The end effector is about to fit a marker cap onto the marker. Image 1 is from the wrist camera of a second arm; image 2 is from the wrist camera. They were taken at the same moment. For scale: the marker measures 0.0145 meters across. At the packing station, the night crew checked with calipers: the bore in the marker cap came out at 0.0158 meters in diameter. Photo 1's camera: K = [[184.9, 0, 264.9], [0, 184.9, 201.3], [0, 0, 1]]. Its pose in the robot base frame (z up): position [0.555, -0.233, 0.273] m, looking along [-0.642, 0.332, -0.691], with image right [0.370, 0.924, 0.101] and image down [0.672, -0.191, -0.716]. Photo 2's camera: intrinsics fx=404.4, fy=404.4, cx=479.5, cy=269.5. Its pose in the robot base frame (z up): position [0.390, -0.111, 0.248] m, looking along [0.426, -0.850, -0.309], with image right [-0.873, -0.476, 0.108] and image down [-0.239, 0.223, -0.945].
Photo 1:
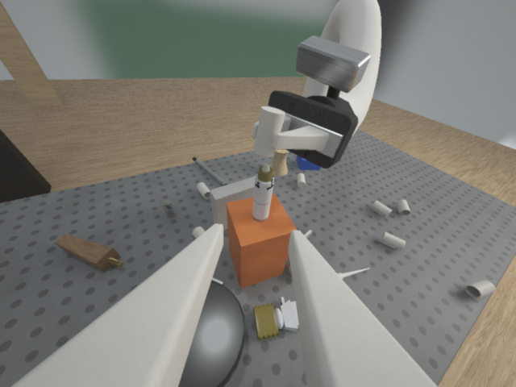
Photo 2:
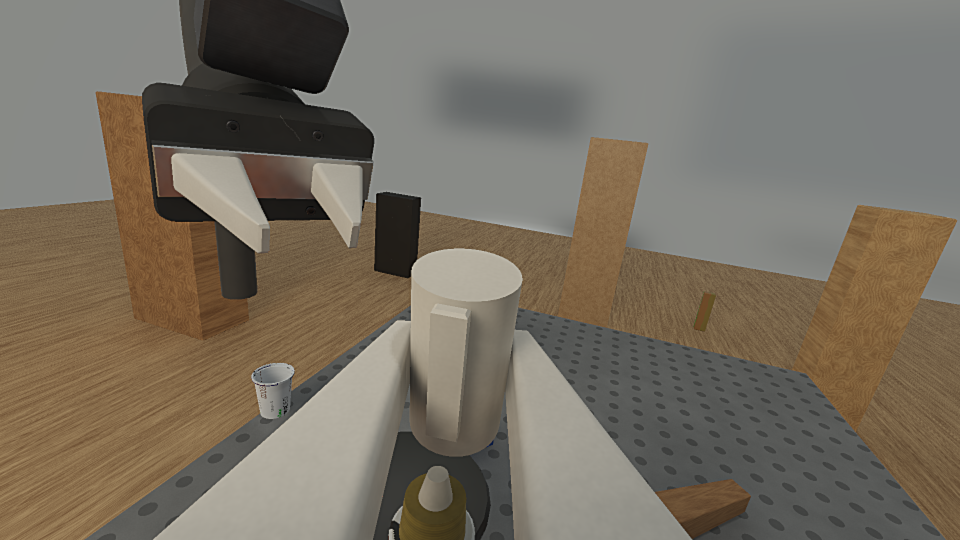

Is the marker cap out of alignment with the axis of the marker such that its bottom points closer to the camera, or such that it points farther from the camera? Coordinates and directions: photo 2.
Farther

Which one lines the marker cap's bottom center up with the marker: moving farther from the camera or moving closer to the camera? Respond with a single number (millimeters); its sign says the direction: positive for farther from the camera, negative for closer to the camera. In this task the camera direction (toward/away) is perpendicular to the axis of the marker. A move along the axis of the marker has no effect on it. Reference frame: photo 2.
-2.8

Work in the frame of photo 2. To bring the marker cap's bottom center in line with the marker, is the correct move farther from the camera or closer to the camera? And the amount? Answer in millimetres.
2.8 mm closer

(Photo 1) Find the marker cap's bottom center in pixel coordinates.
(263, 152)

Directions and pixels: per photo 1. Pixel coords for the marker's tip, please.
(266, 164)

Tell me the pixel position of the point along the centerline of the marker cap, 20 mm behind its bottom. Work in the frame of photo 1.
(269, 129)

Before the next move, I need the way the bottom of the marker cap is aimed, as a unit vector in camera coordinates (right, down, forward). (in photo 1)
[-0.22, 0.78, 0.59]

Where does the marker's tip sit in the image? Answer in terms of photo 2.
(437, 473)

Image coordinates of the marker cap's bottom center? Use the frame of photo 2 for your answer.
(454, 418)

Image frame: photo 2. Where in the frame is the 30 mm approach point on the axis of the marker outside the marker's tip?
(450, 346)

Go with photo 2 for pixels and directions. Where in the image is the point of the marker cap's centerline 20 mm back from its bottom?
(461, 340)

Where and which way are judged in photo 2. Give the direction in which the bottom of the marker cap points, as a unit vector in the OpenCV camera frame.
[-0.09, 0.88, 0.46]

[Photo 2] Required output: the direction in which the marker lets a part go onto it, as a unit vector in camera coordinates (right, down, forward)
[-0.11, 0.95, 0.31]

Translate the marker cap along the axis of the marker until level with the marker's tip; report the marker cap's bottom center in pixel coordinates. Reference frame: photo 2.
(450, 464)

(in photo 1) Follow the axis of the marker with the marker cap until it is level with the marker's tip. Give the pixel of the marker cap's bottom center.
(262, 164)

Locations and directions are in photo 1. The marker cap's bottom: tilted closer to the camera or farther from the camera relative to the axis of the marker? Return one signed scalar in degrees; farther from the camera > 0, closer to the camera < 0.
-7

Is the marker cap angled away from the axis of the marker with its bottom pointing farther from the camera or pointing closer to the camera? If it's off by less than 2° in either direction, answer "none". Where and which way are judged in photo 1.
Closer
